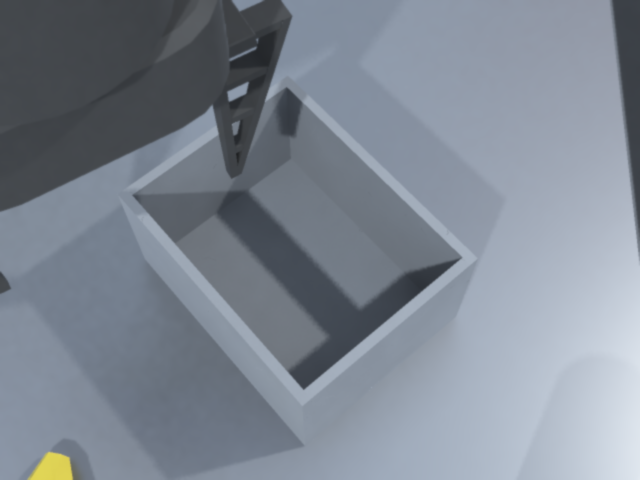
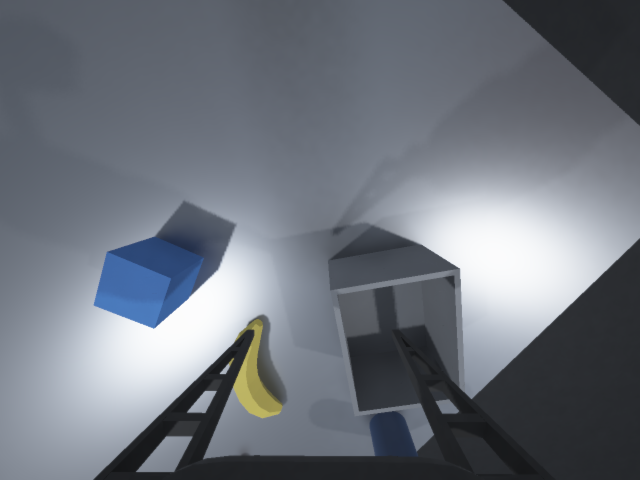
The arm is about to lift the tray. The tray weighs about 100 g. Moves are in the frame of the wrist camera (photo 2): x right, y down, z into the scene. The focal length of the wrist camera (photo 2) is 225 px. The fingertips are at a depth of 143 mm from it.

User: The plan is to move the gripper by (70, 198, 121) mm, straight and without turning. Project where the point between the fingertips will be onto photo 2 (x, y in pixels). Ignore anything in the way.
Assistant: (381, 459)

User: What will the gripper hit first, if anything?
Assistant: The tray

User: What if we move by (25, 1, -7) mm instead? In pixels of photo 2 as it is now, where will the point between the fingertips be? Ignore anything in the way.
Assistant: (363, 339)

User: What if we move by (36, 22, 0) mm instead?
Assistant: (379, 367)

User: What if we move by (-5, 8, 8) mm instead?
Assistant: (315, 339)

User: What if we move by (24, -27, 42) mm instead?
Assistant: (351, 278)

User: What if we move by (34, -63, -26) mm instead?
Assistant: (389, 230)

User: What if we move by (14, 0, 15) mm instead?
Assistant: (343, 323)

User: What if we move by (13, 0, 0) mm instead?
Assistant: (343, 332)
